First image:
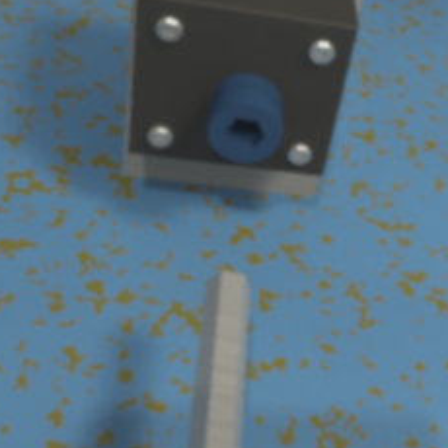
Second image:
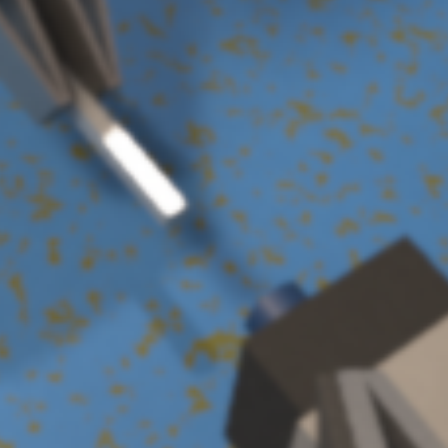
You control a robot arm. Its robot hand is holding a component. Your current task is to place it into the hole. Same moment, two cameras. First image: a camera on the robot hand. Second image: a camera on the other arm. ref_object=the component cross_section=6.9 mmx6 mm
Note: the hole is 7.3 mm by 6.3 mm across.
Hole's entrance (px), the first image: (244, 134)
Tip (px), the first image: (227, 283)
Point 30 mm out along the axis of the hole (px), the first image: (238, 259)
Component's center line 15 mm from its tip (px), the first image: (221, 364)
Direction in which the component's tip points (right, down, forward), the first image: [-0.06, -0.68, 0.73]
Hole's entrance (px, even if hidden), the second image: (271, 306)
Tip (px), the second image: (178, 218)
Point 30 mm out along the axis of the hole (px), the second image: (172, 191)
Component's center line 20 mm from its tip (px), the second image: (120, 150)
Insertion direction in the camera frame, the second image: [0.60, 0.60, -0.52]
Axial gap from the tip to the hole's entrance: 28 mm
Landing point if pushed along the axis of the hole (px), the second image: (269, 324)
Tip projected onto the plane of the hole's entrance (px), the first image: (235, 166)

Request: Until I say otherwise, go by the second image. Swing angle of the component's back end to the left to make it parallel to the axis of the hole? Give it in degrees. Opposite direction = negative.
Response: 0

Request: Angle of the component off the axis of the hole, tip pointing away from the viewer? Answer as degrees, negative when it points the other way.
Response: -2

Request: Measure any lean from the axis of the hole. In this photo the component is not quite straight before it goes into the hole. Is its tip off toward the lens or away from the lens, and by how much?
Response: Toward the lens, 2°

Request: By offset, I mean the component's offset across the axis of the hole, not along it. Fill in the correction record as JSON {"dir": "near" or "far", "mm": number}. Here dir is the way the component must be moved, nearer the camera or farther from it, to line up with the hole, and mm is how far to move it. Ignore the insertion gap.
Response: {"dir": "near", "mm": 7}

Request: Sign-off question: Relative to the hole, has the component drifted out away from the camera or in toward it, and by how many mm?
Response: Out away from the camera, 7 mm

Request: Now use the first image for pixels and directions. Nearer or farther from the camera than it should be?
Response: farther

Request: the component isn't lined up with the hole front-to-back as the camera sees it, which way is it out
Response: back, away from the camera
